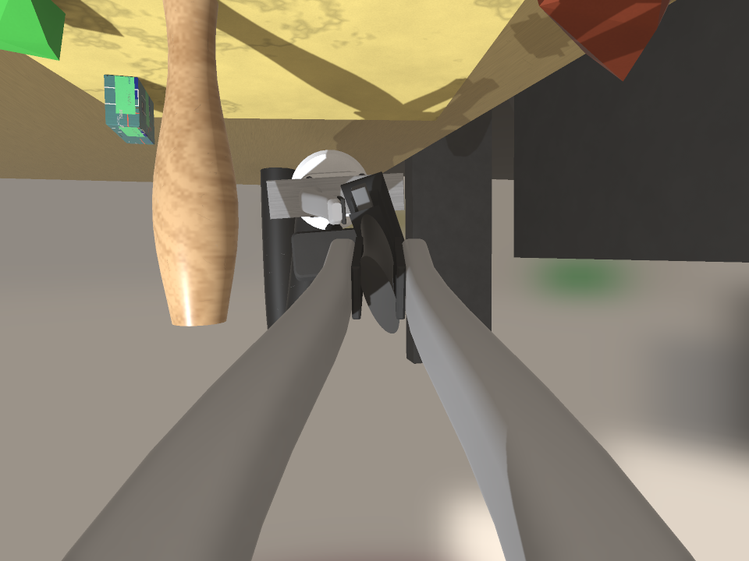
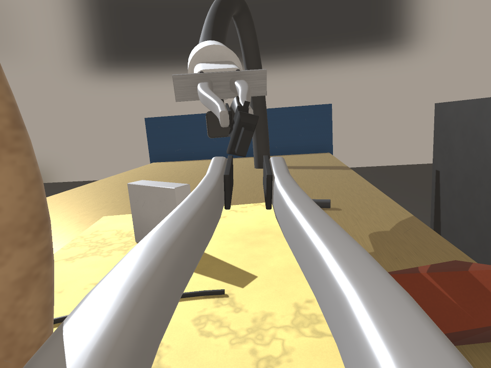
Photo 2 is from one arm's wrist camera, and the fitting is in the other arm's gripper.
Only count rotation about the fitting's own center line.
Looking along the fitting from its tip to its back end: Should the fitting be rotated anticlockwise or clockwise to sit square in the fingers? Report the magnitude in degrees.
Anticlockwise, 18°
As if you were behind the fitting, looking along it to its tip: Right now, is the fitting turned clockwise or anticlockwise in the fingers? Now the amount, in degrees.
Anticlockwise, 18°
